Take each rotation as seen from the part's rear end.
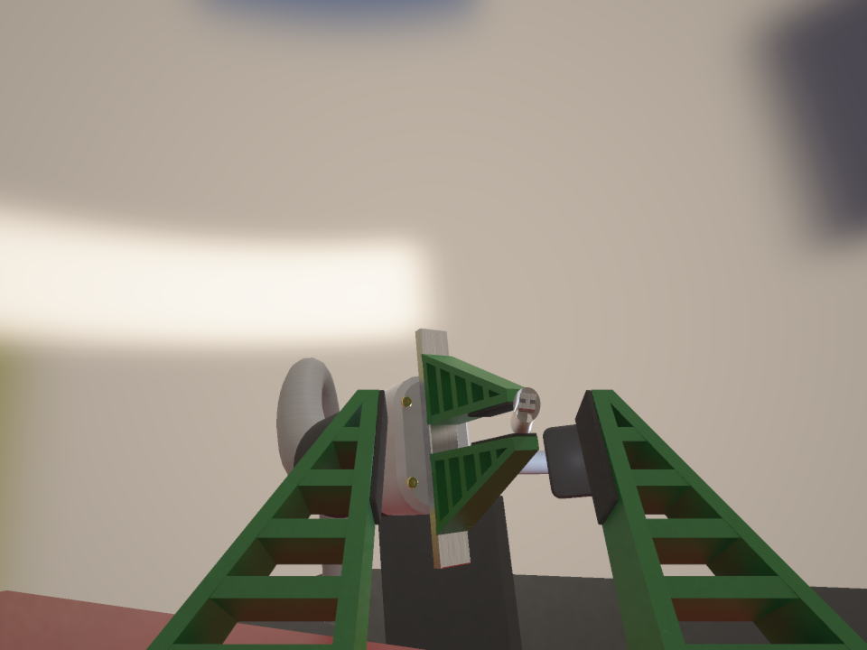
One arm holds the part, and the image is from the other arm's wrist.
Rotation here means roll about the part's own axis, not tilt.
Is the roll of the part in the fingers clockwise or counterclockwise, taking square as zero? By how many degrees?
Counterclockwise, 13°

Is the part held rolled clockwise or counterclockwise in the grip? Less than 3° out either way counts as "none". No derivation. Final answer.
Counterclockwise
